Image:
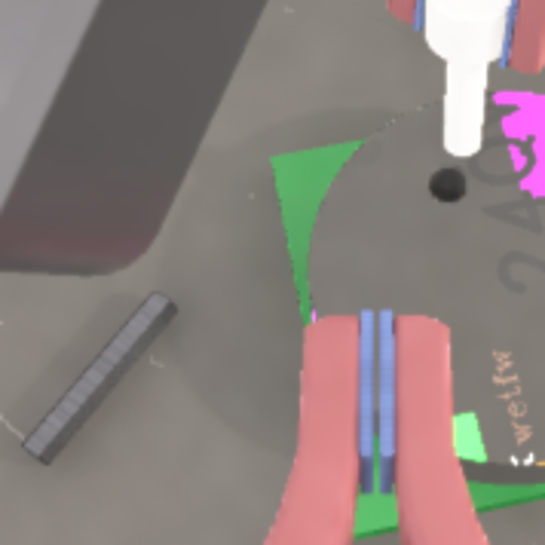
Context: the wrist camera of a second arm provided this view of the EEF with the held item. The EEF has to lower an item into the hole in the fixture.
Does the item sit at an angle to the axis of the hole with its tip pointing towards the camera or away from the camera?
Towards
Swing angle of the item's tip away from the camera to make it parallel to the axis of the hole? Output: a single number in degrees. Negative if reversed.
9
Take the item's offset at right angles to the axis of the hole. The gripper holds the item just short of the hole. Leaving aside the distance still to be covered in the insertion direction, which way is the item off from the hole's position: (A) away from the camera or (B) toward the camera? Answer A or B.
A
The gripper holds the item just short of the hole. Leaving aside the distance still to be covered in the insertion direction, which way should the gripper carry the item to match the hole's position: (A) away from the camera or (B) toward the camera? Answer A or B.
B
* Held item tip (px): [461, 141]
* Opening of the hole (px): [448, 183]
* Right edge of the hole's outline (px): [467, 185]
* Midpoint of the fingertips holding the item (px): [466, 38]
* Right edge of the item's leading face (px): [479, 143]
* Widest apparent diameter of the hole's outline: 39 px
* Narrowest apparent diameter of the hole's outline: 34 px
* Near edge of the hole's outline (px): [446, 200]
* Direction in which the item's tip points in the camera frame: [0.01, 0.64, 0.77]
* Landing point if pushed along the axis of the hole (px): [458, 168]
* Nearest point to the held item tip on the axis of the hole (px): [450, 156]
